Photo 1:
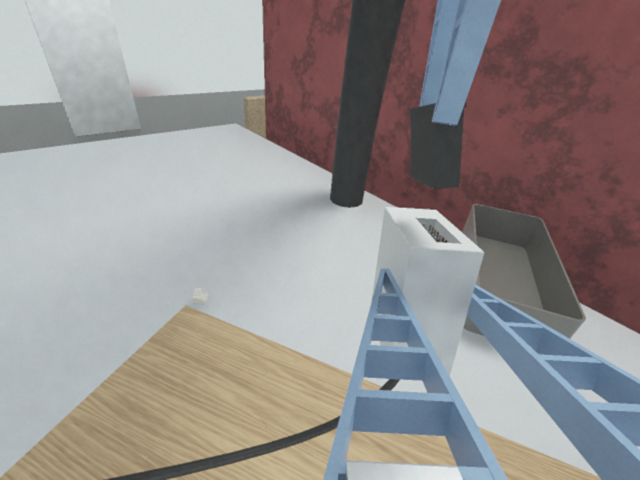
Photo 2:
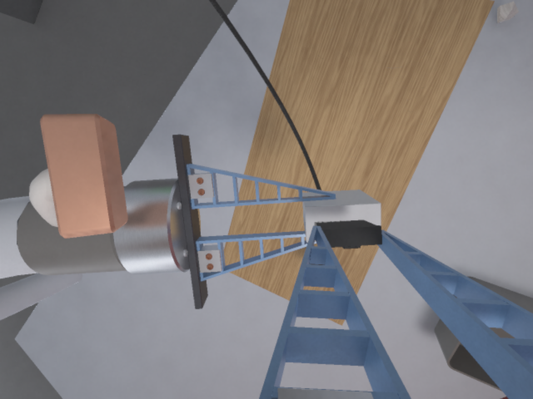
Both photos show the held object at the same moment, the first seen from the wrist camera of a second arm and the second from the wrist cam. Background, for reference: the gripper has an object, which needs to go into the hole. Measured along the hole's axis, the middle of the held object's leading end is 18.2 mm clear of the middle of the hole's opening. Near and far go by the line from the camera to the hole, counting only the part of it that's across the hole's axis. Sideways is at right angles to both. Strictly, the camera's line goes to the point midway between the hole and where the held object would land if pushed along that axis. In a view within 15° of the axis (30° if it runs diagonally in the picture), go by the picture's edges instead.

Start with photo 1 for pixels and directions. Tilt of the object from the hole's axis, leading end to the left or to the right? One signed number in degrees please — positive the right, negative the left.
9
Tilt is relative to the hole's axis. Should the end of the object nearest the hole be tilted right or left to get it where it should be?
left
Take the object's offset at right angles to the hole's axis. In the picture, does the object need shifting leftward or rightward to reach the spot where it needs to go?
It needs shifting rightward.
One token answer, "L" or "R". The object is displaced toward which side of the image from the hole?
L
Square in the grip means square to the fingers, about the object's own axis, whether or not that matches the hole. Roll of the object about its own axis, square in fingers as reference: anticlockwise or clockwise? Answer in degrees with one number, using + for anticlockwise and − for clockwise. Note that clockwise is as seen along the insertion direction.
8
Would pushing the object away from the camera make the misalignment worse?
No
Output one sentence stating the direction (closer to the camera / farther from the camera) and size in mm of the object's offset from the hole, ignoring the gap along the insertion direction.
The object is 2.2 mm closer to the camera.
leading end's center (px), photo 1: [432, 182]
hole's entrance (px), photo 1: [436, 229]
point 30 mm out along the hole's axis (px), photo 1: [453, 149]
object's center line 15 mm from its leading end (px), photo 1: [433, 139]
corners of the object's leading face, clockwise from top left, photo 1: [410, 177], [431, 176], [459, 187], [433, 189]
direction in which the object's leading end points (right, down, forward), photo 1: [0.08, 0.94, 0.32]
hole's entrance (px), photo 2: [335, 227]
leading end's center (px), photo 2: [340, 228]
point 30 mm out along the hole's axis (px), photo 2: [344, 244]
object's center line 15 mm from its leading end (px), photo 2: [346, 233]
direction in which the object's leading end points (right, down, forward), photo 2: [0.06, -0.04, 1.00]
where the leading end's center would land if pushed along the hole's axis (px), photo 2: [335, 219]
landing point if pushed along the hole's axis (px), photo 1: [423, 228]
